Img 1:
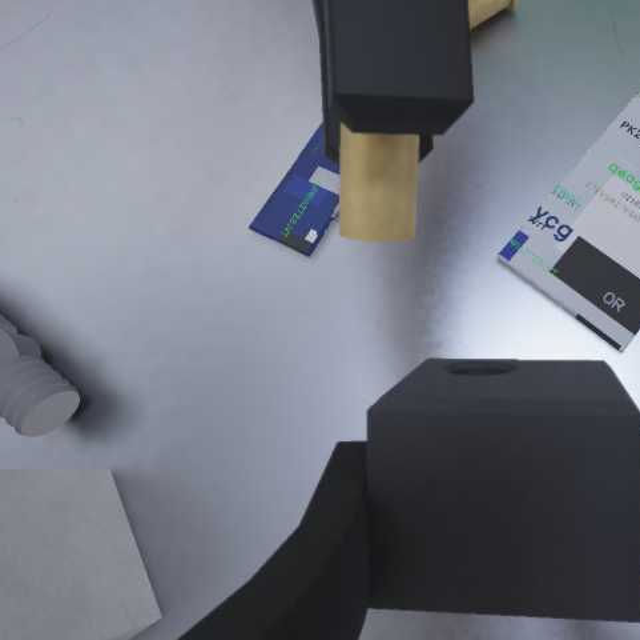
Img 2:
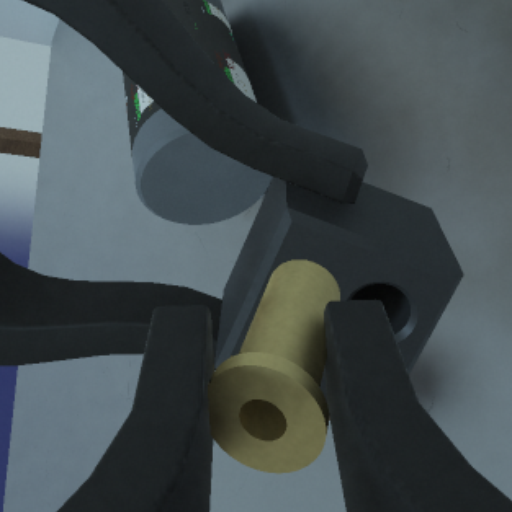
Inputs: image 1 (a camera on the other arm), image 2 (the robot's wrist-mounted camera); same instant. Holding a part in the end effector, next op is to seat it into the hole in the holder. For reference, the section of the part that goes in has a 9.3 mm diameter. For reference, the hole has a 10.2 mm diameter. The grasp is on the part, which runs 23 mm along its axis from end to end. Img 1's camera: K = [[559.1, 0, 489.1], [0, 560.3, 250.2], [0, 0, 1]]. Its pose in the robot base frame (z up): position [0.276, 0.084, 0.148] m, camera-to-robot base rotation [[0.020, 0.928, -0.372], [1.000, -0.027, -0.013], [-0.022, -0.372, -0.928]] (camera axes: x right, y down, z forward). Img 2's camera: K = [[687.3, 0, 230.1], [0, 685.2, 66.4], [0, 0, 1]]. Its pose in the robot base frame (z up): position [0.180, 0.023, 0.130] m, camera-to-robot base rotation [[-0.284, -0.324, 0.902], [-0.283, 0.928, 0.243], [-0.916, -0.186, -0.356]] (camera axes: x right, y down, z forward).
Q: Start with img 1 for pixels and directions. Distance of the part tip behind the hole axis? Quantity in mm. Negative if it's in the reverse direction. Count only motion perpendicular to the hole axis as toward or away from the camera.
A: -16.2
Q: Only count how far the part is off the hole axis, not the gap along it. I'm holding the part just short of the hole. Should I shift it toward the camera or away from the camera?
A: I should shift it away from the camera.
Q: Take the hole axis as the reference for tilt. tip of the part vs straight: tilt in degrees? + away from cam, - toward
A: +12.5°
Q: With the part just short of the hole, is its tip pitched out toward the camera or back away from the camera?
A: Back away from the camera
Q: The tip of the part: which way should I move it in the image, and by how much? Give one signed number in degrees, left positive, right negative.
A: -2.9°
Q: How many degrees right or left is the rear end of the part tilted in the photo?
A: 2.9° right.
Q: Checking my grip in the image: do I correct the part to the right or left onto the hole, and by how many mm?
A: Right, 13.9 mm
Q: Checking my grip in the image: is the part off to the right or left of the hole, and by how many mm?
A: Left, 13.9 mm
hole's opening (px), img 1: (479, 367)
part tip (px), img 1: (377, 235)
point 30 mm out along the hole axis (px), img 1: (477, 175)
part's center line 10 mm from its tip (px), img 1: (379, 153)
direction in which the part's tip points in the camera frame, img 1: [-0.07, 0.98, 0.19]
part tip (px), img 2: (304, 292)
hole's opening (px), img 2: (380, 314)
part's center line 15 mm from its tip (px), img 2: (279, 369)
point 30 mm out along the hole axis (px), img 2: (417, 465)
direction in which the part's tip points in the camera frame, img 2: [0.28, -0.26, 0.92]
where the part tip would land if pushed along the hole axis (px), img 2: (298, 219)
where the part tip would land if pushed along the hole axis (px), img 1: (377, 394)
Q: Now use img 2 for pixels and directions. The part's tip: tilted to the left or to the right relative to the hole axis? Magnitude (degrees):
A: 12.7° right
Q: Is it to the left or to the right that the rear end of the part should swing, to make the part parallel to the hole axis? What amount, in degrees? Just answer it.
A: 12.7° right
